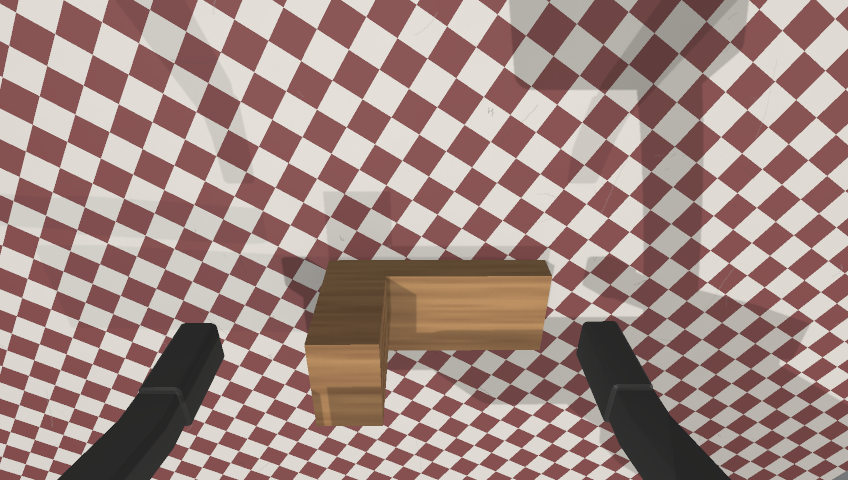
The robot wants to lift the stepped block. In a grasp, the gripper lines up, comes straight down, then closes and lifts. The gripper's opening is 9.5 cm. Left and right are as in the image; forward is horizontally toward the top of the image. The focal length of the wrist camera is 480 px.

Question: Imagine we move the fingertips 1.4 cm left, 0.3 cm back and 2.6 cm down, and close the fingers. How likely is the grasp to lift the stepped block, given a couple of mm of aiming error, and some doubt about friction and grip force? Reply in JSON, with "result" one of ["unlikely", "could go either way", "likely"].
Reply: {"result": "could go either way"}
